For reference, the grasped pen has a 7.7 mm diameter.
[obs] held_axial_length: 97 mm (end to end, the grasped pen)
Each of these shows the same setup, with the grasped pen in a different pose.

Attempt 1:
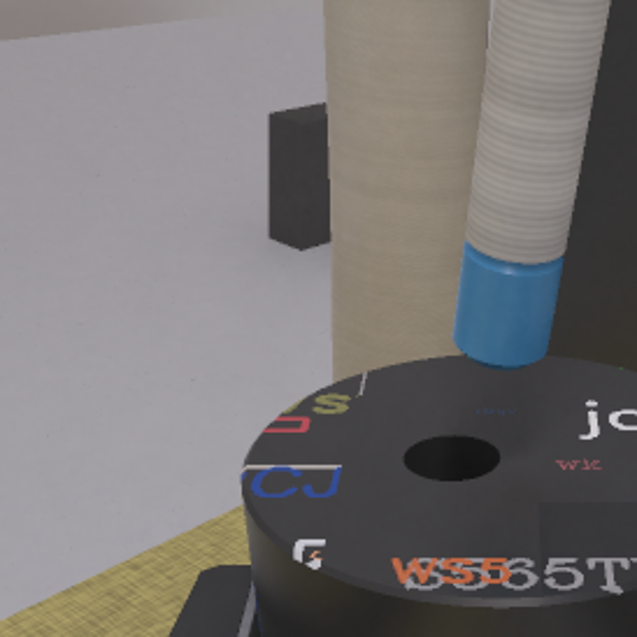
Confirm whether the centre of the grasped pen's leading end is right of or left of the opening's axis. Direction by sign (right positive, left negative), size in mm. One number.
4
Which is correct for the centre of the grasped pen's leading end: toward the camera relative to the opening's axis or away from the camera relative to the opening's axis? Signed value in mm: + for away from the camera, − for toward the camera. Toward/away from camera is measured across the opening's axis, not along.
-1
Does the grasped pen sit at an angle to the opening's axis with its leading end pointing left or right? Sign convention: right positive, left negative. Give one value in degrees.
-8
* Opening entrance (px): [452, 457]

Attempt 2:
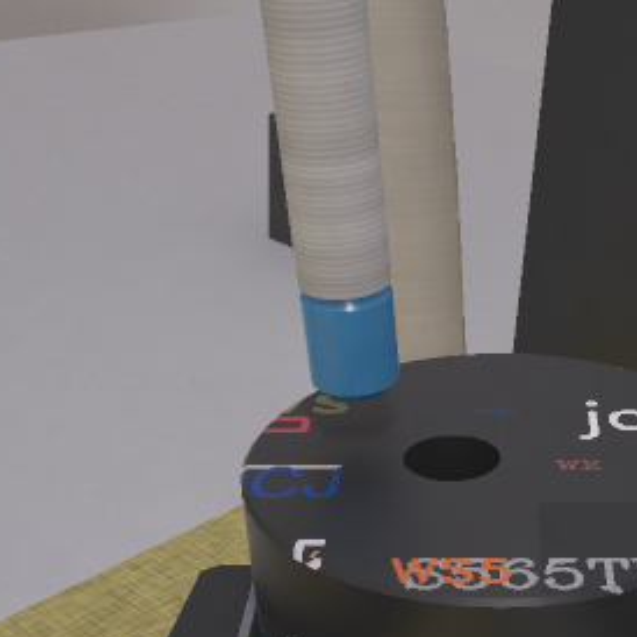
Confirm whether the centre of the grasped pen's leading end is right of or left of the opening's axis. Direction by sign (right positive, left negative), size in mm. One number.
-8
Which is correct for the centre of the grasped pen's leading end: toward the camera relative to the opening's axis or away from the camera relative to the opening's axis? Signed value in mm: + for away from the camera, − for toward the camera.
6
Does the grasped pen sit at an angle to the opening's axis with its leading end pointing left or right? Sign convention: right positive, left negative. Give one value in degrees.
2
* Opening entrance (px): [452, 457]

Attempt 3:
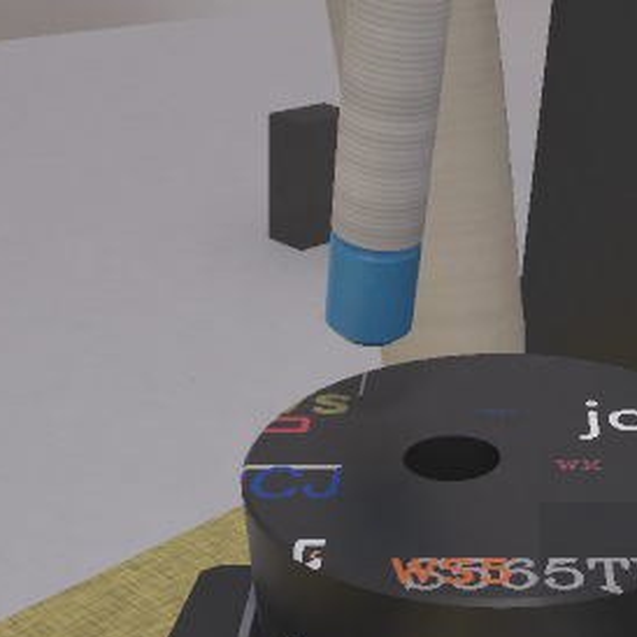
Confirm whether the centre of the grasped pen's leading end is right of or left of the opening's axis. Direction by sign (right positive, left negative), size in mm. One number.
-7
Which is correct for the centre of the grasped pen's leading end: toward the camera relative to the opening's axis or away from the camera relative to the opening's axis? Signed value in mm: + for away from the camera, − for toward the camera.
10
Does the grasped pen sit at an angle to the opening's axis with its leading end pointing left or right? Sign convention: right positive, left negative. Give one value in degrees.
-8
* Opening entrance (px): [452, 457]

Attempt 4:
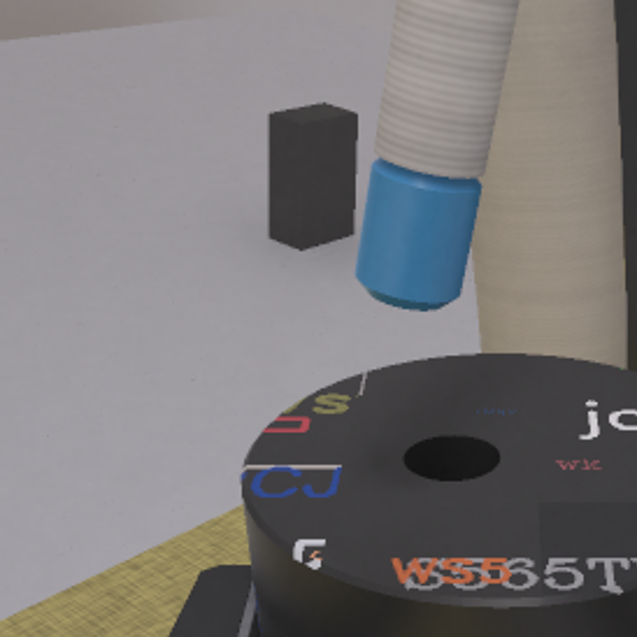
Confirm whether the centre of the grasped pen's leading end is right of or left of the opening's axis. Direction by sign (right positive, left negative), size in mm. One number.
-3
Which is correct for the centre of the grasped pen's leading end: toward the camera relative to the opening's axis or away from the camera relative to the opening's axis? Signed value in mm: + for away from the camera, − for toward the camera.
-9
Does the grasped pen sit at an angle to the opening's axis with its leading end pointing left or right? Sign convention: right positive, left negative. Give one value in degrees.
-12
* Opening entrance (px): [452, 457]

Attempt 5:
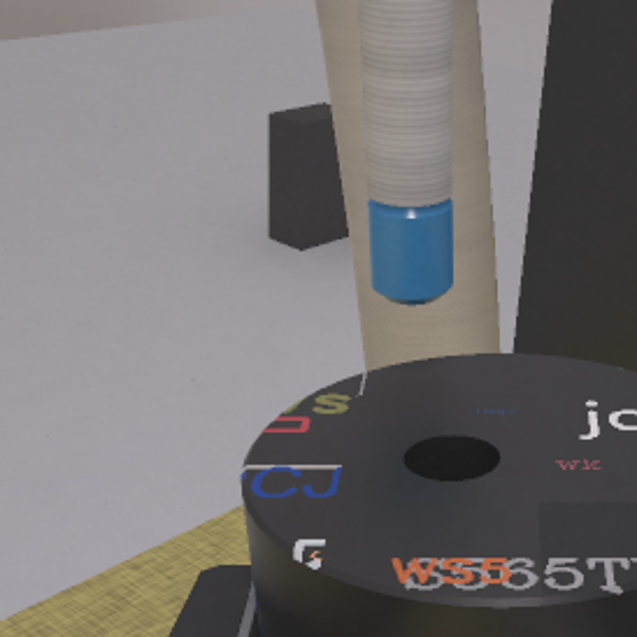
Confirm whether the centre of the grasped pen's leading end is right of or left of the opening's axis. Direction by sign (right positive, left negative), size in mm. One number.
-3
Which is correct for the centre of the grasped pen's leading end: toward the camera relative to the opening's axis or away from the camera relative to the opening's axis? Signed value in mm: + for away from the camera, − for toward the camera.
19
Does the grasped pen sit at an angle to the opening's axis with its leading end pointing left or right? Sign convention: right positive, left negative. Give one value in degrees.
-1
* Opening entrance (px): [452, 457]

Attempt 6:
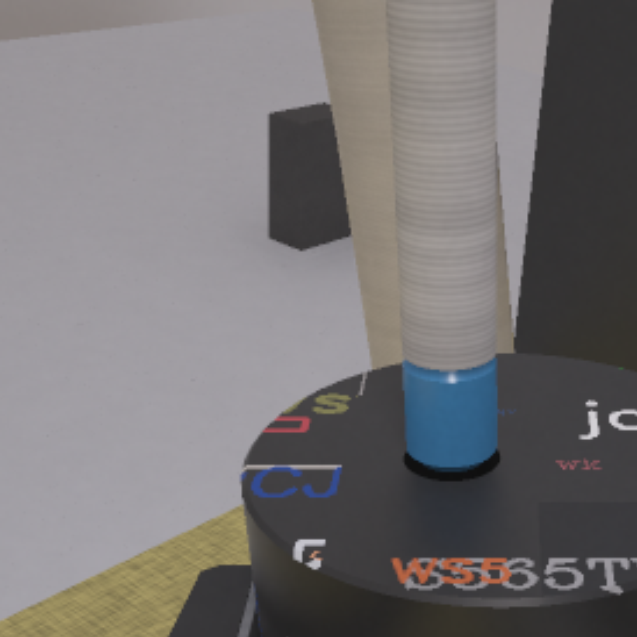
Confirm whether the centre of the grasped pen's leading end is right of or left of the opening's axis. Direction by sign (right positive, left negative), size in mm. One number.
0
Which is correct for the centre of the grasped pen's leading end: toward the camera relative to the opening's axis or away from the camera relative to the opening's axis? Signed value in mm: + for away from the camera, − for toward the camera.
0
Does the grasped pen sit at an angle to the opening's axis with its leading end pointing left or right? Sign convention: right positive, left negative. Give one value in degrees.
0
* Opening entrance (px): [452, 457]

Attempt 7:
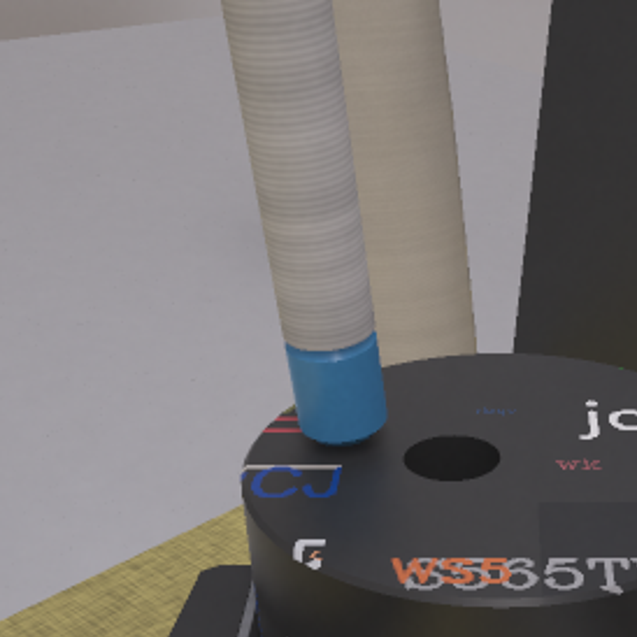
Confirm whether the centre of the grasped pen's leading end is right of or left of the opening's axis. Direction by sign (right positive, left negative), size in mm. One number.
-9
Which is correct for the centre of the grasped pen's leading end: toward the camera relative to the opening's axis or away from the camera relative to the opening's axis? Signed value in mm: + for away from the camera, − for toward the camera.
5
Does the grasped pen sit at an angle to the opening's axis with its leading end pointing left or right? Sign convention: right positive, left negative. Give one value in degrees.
4
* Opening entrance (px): [452, 457]

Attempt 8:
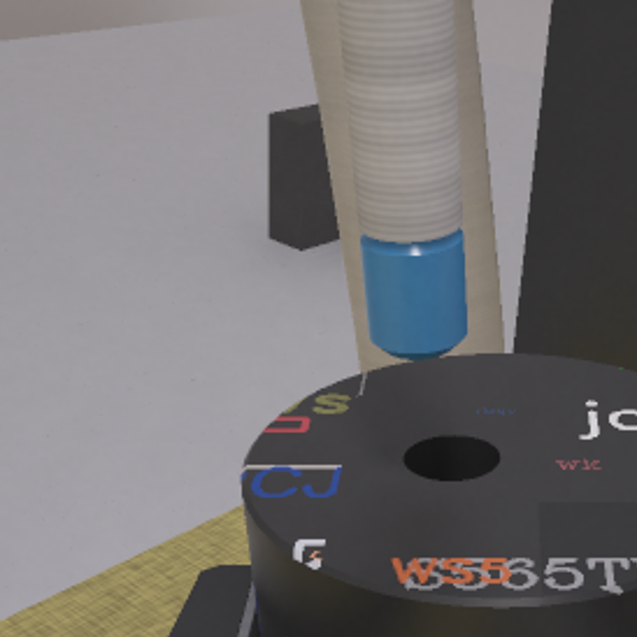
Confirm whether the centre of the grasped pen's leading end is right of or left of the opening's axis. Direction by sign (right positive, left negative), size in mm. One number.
-2
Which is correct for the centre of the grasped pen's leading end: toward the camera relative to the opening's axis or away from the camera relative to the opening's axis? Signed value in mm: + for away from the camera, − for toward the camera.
-3
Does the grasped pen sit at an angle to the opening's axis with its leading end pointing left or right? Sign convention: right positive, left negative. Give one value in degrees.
2
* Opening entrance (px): [452, 457]
